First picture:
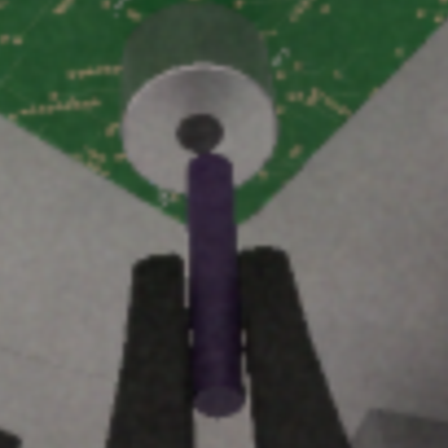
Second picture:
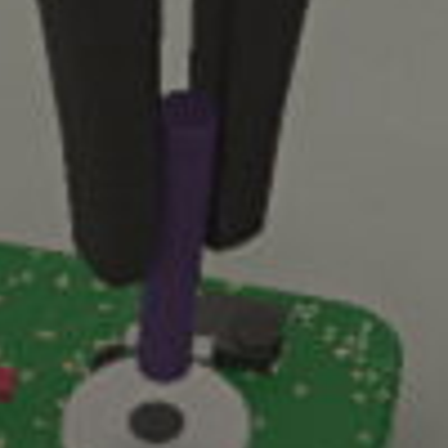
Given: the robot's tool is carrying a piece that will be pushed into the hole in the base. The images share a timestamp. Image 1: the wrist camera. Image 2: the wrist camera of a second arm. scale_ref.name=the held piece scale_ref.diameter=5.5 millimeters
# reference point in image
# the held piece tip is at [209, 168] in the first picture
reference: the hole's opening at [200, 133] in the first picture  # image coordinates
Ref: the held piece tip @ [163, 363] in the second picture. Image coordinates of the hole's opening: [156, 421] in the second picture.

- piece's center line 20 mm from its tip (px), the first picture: [214, 291]
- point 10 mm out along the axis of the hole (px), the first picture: [203, 181]
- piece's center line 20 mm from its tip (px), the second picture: [175, 229]
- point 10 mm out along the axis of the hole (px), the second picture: [158, 352]
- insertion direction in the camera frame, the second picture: [-0.06, 0.57, 0.82]
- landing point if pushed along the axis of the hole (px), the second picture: [162, 417]
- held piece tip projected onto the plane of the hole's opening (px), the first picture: [206, 131]

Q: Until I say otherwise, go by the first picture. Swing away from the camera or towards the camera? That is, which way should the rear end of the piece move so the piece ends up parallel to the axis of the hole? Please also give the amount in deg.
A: 6.6° towards

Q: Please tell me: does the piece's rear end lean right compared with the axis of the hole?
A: no

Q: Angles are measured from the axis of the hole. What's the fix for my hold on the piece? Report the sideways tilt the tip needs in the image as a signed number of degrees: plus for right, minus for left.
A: -1.8°

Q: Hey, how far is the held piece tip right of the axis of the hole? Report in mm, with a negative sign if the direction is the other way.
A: 1
